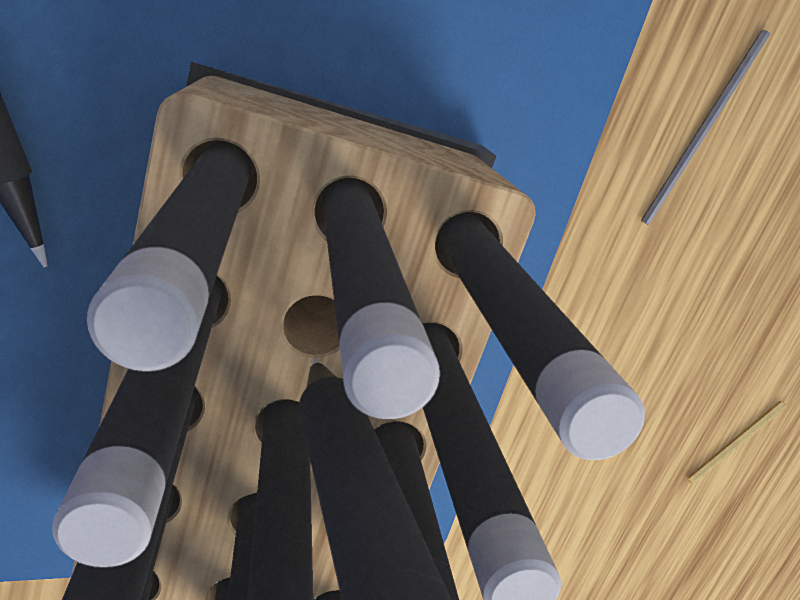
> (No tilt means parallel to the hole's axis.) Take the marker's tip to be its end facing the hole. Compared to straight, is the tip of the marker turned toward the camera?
No
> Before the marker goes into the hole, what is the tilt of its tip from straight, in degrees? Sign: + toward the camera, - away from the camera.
-7°
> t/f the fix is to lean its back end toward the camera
false
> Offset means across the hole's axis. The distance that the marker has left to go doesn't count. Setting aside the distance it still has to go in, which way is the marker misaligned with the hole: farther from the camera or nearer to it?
Farther
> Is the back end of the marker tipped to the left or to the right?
right
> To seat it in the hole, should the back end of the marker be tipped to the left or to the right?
left
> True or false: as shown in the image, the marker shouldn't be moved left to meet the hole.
True
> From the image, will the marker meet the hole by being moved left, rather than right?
No
